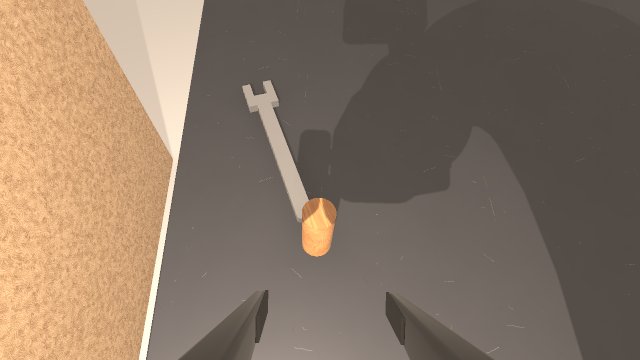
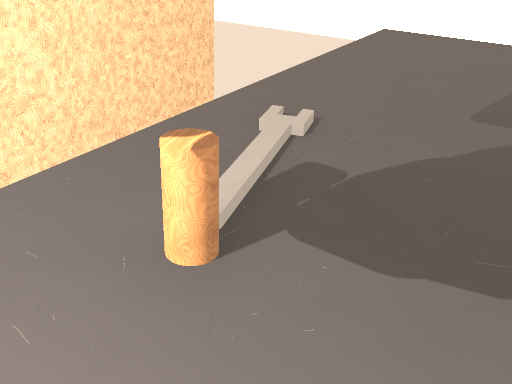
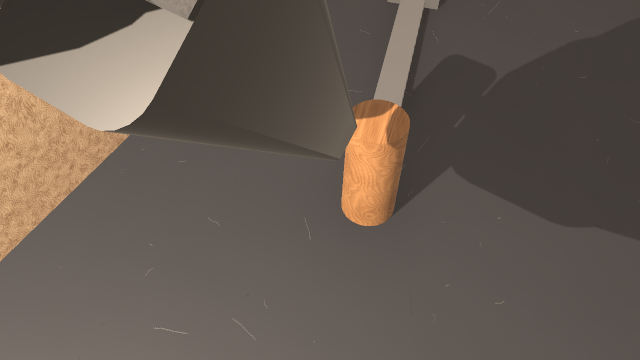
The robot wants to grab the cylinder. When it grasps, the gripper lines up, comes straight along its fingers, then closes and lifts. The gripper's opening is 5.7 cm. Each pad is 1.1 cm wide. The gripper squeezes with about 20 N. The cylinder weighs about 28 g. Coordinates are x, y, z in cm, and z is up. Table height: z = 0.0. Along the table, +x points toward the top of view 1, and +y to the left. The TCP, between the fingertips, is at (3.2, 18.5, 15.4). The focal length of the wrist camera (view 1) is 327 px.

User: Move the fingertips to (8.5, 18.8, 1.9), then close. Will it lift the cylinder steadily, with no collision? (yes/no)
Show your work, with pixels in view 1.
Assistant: Open fingertips: (284, 274) and (346, 275)
Their height above the table: 1.9 cm
Way in: clear.
Between the pads: nothing. They close 2.5 cm to the side of it.
Answer: no
